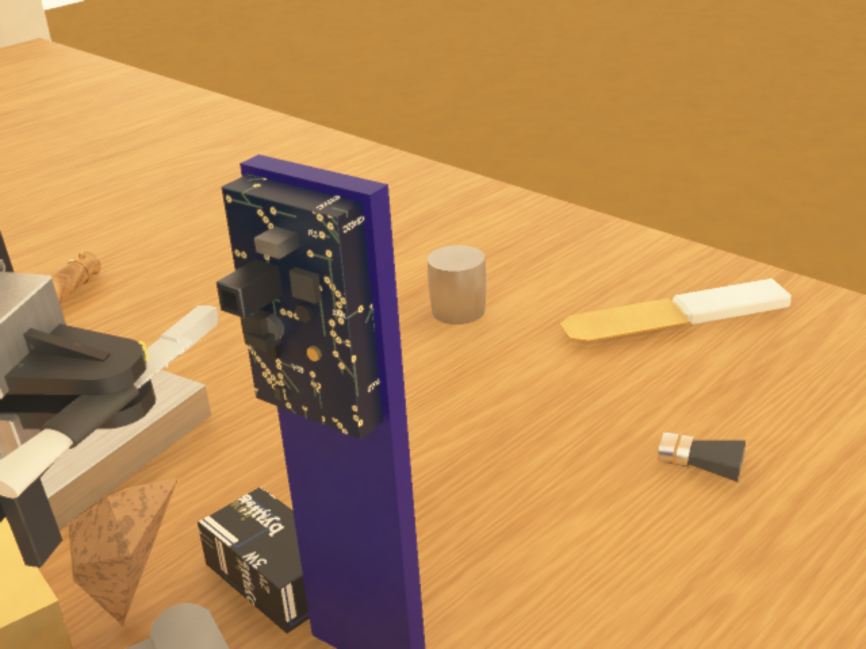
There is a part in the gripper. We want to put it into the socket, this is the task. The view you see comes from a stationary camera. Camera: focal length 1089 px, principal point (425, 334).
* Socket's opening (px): (229, 300)
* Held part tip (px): (213, 310)
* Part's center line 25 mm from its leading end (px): (151, 361)
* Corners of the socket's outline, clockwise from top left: (221, 289), (235, 294), (238, 311), (224, 306)
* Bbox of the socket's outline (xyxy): [221, 289, 238, 311]
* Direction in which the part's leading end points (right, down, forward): [0.49, -0.52, 0.70]
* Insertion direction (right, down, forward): [0.58, -0.44, 0.68]
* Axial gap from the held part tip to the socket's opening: 7.5 mm
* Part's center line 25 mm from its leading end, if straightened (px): (142, 353)
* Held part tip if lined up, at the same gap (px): (209, 312)
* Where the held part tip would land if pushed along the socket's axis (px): (233, 298)

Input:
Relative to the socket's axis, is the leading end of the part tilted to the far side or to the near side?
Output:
Far side

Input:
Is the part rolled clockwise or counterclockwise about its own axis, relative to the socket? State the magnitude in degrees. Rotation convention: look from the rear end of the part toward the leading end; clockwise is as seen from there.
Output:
Unclear from this view: somewhere between 23° clockwise and 7° counterclockwise. I'd look again from closer, or from another side.

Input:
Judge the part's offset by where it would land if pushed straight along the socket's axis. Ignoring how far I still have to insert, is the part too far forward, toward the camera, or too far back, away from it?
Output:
It's too far forward.

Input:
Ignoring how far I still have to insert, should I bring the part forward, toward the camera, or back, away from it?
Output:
I should bring it back.

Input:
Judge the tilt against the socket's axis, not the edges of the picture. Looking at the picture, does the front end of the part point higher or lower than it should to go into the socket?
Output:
higher

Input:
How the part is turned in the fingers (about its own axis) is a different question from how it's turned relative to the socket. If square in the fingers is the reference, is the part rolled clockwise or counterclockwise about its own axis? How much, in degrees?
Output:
Unclear from this view: probably between 9° clockwise and 20° counterclockwise. I'd look again from closer, or from another side.
